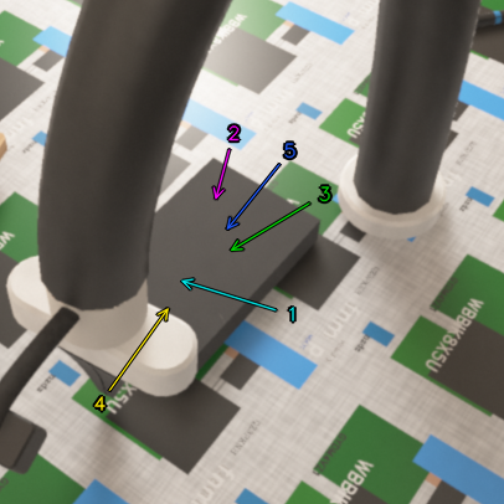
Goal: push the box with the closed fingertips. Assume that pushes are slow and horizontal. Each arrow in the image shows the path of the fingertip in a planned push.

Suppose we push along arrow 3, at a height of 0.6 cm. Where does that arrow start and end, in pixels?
From [309, 203] to [231, 249]

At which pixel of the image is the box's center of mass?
[200, 263]

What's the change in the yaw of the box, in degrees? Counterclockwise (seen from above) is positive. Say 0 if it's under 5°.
0
